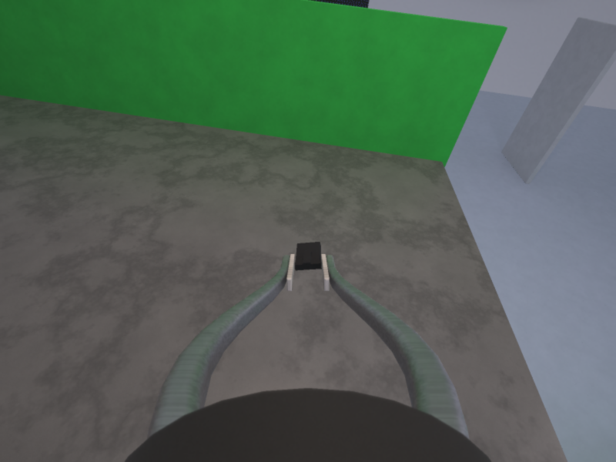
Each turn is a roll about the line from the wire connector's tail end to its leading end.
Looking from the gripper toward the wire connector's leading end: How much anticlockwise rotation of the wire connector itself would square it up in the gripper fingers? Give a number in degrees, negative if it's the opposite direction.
-10
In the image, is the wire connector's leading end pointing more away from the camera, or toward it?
away
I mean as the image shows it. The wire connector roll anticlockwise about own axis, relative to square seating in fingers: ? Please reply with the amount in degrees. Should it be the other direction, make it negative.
10
